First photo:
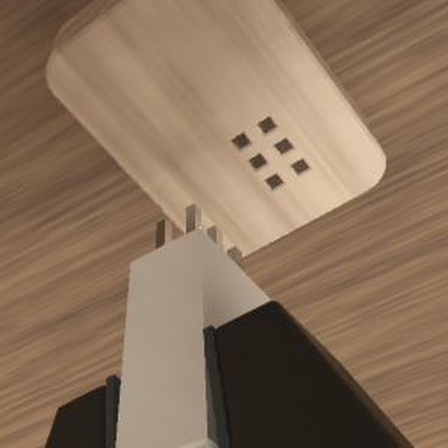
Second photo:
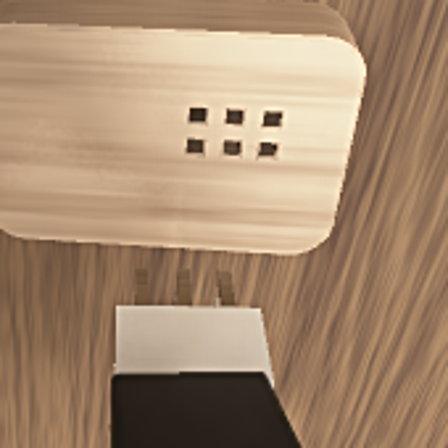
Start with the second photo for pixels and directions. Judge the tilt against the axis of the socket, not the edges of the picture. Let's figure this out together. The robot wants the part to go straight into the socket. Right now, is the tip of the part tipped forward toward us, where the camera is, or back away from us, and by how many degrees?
Forward toward us, 5 degrees.
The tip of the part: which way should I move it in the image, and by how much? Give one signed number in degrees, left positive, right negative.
-3°
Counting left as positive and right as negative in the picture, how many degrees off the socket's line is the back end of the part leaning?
-3°
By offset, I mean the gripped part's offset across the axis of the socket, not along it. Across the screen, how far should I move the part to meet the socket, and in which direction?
7.8 mm to the right
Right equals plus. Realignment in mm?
7.8 mm
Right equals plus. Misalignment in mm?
-7.8 mm
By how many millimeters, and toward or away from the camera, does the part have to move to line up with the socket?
10.2 mm toward the camera.
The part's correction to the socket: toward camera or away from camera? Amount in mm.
Toward camera, 10.2 mm.
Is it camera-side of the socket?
No.
